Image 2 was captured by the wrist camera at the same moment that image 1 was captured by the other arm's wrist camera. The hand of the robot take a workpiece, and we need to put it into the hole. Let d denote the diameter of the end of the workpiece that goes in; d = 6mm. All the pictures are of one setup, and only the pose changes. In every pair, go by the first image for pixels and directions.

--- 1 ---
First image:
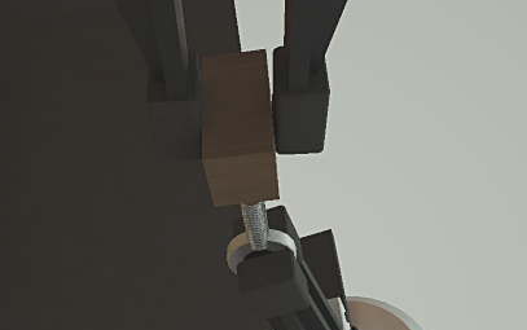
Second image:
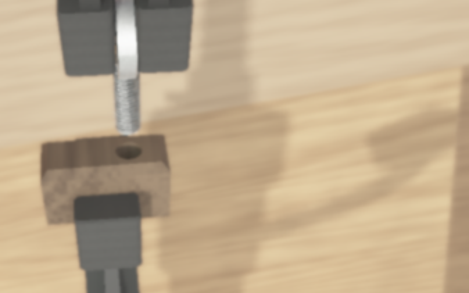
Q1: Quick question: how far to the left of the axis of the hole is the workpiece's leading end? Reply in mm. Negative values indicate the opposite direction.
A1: 0

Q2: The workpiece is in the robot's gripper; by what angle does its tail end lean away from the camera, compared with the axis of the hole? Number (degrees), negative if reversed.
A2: 0

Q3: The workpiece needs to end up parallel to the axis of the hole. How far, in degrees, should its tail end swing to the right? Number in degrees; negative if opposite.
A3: 0

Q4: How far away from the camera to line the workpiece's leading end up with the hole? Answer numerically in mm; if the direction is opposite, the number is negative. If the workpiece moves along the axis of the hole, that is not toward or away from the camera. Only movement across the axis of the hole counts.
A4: 0

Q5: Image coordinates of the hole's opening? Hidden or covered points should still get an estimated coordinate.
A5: [248, 176]

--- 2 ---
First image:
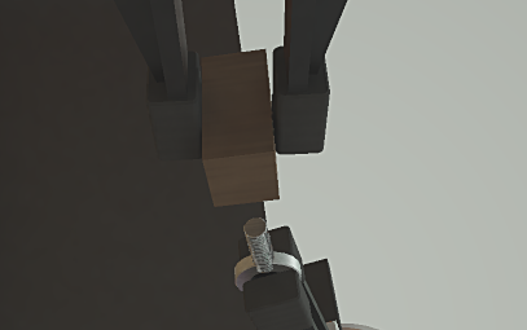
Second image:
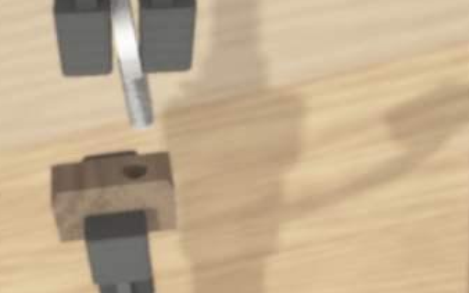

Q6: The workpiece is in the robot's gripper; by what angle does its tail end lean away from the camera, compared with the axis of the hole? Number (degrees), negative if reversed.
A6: 4

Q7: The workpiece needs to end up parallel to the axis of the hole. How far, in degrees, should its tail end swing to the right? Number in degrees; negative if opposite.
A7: -3

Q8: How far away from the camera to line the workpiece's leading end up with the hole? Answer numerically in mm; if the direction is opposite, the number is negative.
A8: 3

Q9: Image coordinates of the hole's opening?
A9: [248, 176]

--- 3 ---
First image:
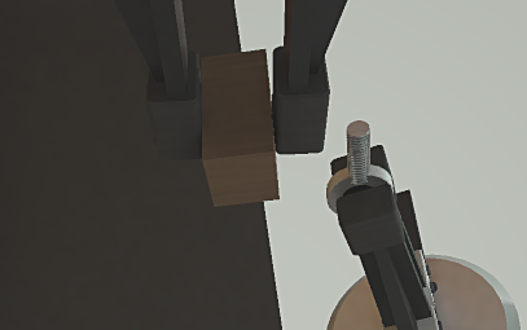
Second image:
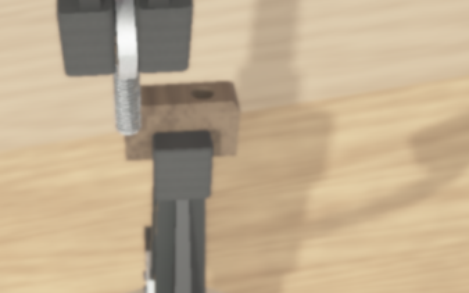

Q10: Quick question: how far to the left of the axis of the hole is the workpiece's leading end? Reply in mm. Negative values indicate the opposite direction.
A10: -26

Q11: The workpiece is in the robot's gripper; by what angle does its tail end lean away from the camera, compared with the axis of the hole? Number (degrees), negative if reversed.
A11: 0

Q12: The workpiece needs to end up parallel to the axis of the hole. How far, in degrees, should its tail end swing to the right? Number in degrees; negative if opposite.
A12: -3

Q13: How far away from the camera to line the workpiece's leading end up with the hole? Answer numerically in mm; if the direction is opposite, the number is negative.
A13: -21

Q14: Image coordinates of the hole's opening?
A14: [248, 176]

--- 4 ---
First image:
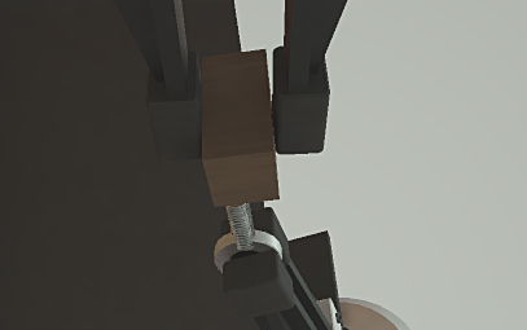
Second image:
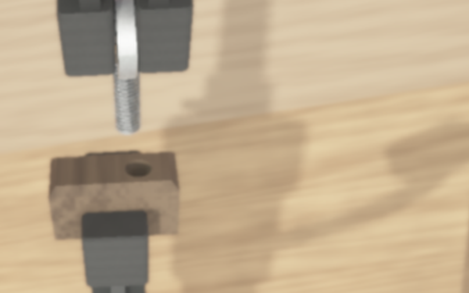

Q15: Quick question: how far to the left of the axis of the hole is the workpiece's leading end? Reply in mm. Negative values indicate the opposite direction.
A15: 4

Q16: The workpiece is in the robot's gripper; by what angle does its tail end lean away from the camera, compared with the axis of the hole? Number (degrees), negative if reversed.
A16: 0

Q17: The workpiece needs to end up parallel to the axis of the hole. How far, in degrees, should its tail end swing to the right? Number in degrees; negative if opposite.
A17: 0

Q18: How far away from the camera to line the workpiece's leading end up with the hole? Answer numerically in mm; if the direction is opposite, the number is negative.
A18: -2

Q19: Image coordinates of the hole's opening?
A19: [248, 176]

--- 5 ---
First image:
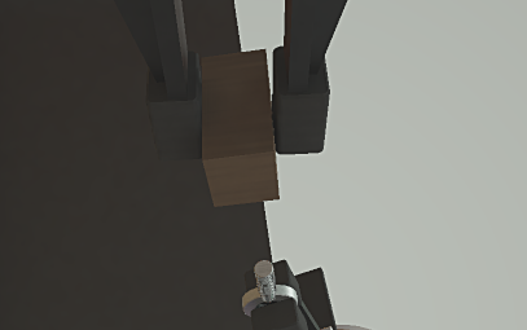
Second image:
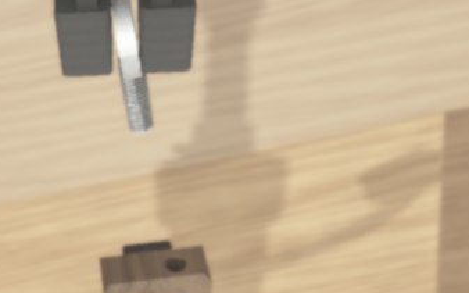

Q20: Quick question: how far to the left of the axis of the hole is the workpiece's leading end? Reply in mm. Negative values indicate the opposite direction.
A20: 0

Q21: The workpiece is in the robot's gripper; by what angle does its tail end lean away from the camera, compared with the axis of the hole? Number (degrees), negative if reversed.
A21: 6

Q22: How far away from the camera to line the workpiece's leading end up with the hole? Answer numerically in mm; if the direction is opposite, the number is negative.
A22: -8

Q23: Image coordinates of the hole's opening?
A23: [248, 176]

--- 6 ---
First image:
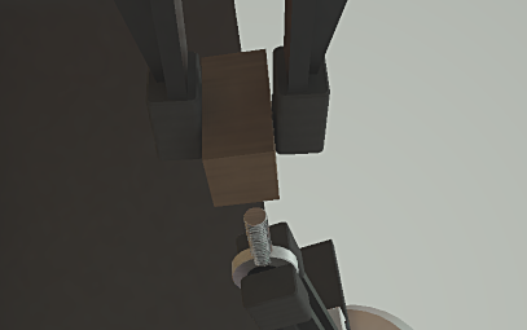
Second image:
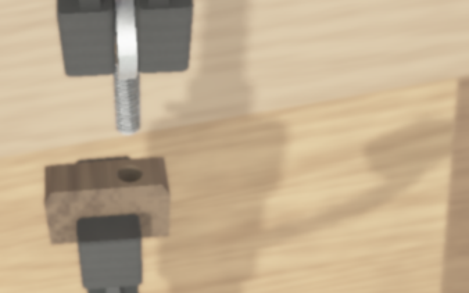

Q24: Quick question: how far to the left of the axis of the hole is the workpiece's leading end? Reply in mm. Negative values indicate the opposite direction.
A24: 0

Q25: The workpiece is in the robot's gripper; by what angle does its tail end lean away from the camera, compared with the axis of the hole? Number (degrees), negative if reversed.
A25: 0

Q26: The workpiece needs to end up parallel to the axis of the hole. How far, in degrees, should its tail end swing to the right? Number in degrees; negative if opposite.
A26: 0

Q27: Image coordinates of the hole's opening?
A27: [248, 176]
